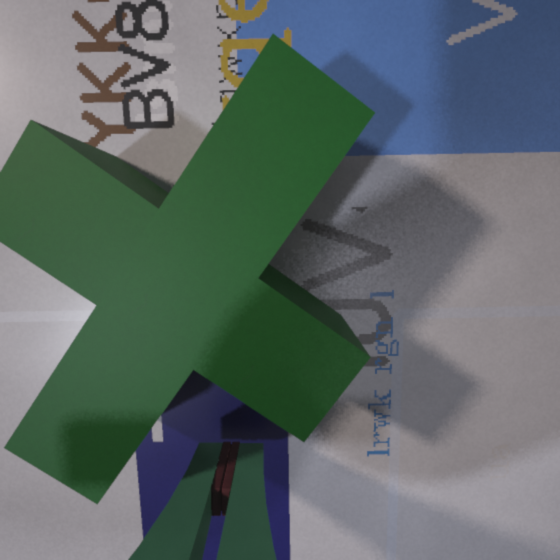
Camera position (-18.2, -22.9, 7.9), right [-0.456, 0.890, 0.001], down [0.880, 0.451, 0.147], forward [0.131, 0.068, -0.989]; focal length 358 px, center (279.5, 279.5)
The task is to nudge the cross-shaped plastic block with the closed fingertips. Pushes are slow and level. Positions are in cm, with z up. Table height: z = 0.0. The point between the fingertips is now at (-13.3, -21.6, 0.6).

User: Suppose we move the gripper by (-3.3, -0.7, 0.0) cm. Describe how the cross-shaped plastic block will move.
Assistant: It slides, and turns counterclockwise by about 25° (seen from above).
